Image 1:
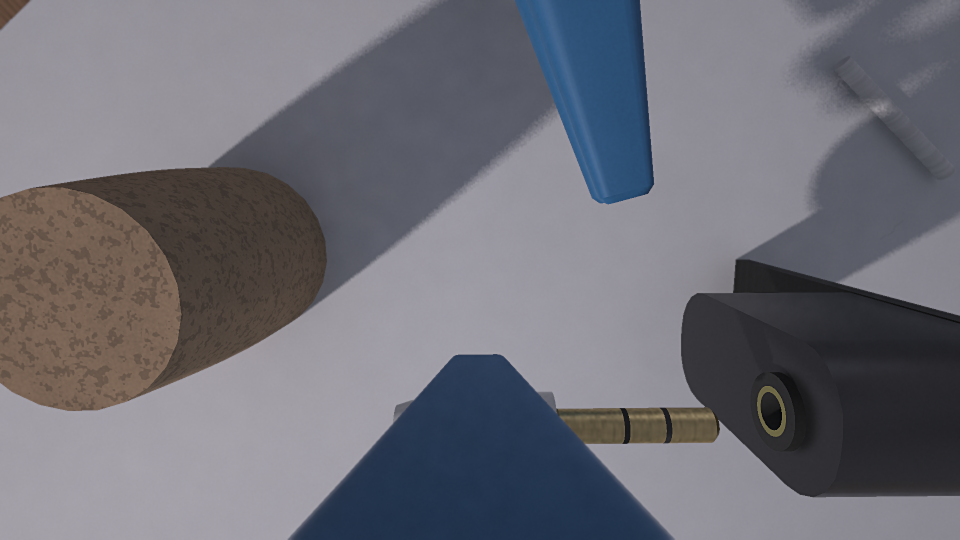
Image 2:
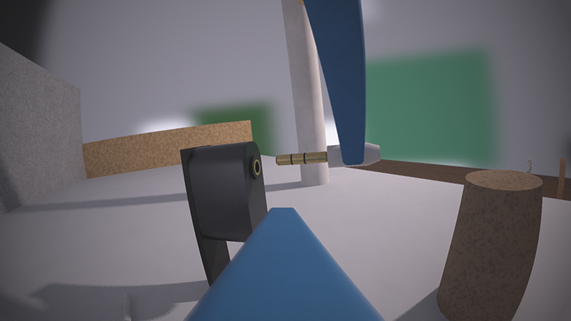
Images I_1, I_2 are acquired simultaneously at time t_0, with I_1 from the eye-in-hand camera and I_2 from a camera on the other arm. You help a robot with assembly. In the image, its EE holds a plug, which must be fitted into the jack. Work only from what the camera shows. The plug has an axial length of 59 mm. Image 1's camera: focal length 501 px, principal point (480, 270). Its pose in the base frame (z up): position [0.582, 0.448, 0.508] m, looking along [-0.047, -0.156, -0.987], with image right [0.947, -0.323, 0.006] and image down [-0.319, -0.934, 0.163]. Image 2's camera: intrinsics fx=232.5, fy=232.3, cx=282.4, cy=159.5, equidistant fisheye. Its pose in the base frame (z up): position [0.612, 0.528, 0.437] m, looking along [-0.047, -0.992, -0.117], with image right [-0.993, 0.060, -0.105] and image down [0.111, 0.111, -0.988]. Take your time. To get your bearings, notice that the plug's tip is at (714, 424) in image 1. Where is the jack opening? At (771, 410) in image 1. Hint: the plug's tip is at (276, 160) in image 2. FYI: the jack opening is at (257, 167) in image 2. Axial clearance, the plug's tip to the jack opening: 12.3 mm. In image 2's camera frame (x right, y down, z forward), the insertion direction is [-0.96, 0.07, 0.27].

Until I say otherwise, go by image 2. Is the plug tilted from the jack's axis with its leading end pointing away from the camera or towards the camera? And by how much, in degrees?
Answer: 0 degrees

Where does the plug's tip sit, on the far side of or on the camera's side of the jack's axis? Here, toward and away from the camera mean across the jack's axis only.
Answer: Far side

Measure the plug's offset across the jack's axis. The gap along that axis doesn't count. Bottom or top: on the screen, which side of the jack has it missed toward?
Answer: top

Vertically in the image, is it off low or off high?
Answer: High
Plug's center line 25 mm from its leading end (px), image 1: (579, 426)
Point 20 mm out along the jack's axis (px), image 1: (666, 411)
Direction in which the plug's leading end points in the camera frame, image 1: [1.00, -0.01, 0.00]
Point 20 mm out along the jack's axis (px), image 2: (289, 165)
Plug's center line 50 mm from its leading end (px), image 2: (363, 154)
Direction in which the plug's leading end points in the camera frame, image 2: [-0.96, 0.07, 0.27]
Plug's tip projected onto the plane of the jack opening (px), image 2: (257, 161)
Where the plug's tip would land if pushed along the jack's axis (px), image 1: (780, 424)
